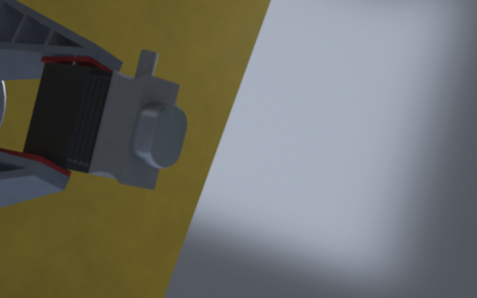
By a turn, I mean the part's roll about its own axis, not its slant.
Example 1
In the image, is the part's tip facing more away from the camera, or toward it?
toward
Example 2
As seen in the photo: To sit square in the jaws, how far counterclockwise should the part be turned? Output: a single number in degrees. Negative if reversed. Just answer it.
-14
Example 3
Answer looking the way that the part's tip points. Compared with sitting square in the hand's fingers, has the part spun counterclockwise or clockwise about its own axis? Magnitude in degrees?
clockwise, 14 degrees
